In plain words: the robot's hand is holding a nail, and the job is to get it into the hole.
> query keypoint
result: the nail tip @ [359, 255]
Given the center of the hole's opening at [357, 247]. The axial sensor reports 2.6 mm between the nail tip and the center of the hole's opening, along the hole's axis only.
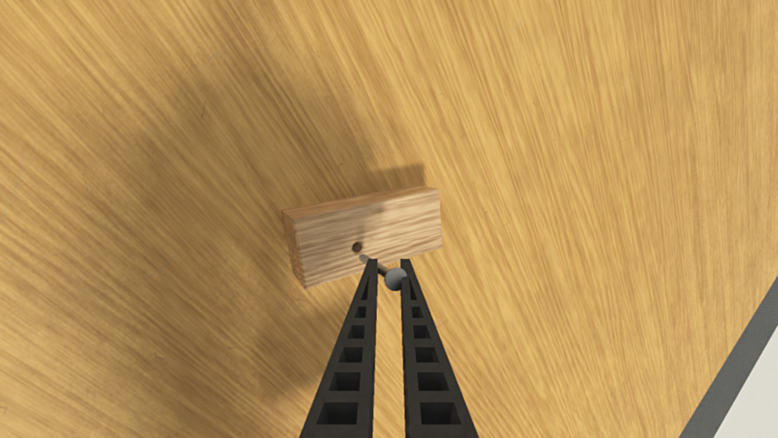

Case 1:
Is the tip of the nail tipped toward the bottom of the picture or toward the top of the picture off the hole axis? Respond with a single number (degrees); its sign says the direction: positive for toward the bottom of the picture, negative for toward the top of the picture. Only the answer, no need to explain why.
+7
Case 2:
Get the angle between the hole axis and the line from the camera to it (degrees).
28 deg
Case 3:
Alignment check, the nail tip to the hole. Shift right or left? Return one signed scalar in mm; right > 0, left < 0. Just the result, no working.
+0.2
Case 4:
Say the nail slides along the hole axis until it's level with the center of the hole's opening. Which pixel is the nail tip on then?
[357, 254]
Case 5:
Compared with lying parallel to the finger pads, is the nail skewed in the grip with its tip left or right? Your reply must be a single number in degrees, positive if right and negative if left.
-21
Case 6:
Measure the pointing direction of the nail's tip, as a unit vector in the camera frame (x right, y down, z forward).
[-0.35, -0.07, 0.93]
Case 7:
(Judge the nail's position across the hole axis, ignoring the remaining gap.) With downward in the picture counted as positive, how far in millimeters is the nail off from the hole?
+3.5 mm
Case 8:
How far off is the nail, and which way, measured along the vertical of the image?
3.5 mm toward the bottom
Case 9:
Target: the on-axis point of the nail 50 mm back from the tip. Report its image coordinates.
[396, 279]
